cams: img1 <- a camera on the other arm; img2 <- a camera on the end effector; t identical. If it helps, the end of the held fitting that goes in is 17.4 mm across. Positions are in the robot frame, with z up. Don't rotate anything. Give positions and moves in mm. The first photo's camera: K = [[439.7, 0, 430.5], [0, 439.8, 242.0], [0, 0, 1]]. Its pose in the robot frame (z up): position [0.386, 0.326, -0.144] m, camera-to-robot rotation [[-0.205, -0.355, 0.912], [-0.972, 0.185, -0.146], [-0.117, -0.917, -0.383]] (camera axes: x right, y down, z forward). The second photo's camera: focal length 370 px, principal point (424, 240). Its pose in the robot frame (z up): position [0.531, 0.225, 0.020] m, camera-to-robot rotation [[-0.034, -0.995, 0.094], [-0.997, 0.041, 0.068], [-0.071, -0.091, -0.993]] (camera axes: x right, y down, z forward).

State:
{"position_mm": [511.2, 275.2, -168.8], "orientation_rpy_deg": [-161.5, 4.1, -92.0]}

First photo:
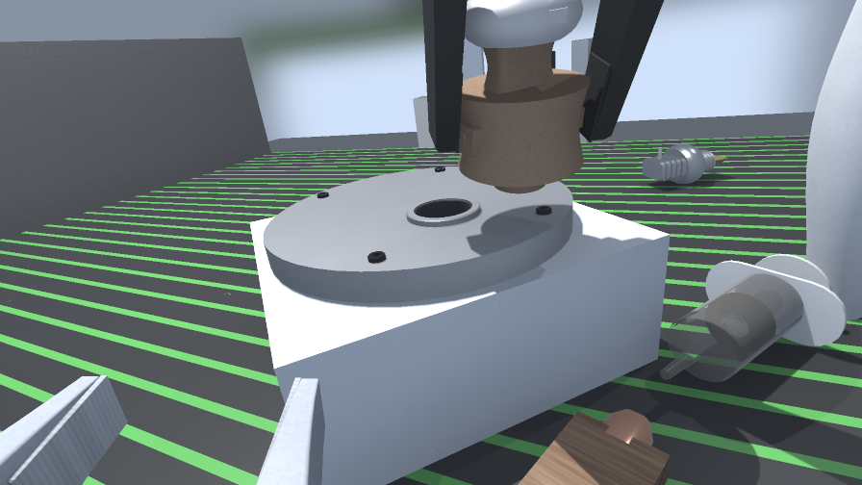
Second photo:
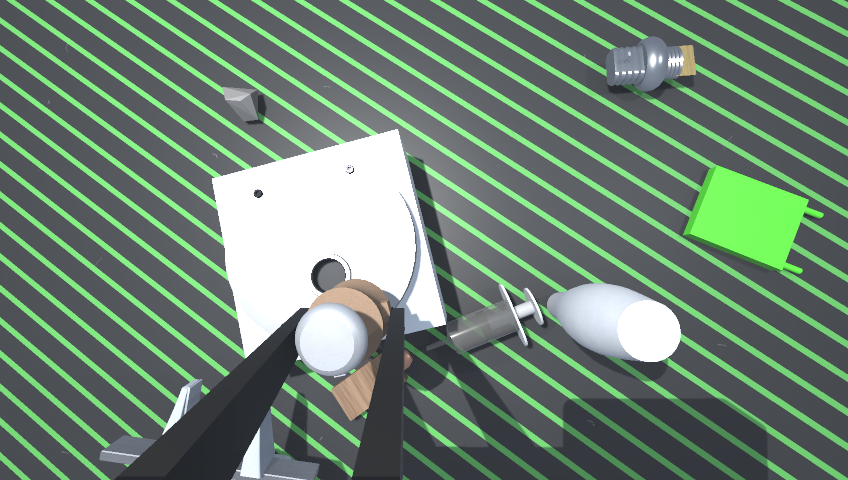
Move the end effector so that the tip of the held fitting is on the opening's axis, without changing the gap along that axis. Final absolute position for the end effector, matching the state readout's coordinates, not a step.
[530.6, 296.6, -168.8]
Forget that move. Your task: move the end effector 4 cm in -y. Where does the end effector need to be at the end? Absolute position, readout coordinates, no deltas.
[511.2, 235.2, -168.8]
